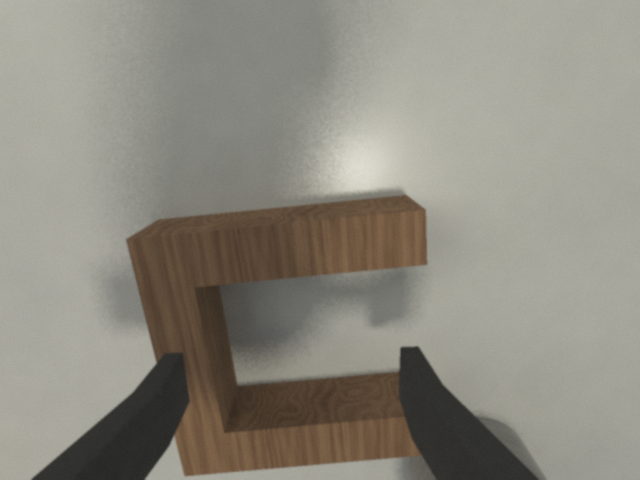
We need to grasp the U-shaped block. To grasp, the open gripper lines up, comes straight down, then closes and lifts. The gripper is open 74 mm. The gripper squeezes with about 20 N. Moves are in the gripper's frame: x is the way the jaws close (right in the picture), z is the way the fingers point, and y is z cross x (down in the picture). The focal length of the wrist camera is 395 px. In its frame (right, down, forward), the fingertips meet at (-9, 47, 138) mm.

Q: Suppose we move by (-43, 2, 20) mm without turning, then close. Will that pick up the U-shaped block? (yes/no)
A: yes
